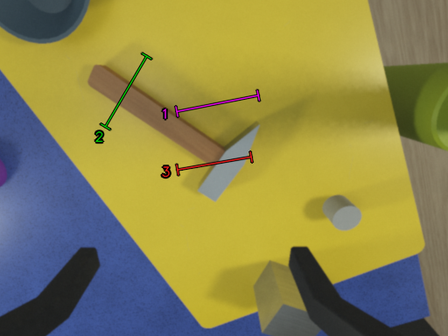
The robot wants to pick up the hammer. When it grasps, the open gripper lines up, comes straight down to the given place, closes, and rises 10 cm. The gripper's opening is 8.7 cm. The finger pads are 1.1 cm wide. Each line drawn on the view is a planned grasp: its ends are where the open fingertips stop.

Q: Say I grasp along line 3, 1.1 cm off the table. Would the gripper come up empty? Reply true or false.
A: false
